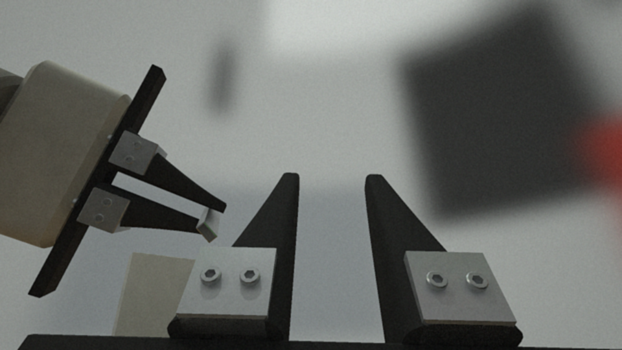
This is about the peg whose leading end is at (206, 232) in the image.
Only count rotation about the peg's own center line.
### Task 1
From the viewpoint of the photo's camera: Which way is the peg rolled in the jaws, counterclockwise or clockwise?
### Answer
Clockwise
